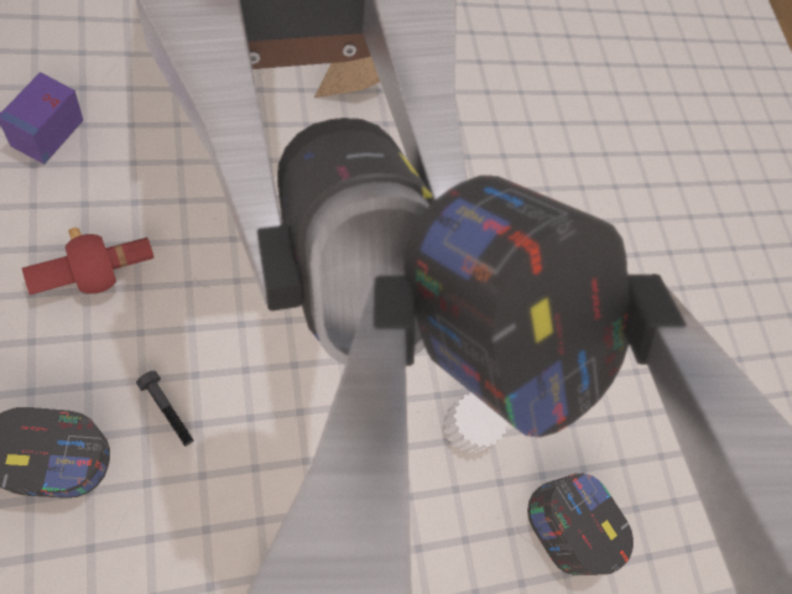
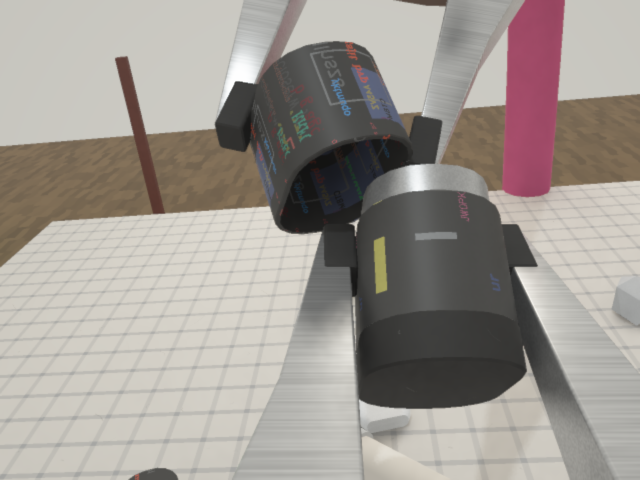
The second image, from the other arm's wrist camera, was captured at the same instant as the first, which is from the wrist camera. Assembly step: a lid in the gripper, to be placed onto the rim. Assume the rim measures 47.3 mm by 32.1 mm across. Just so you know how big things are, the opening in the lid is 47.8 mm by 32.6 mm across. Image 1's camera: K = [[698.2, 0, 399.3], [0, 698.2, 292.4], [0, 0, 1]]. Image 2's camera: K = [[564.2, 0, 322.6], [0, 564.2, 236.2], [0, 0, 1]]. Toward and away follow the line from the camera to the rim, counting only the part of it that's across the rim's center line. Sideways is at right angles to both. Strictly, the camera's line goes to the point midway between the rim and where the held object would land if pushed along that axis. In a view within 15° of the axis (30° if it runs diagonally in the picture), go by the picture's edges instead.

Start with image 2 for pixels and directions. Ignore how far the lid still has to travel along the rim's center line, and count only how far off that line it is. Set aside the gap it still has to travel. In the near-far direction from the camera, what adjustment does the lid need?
Move it farther from the camera.
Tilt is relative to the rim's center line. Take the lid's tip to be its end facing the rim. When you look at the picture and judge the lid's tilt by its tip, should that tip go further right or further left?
The tip should go further left.
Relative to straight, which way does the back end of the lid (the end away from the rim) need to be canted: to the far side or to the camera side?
Far side
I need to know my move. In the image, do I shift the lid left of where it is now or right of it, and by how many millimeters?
Right of it, 21.1 mm
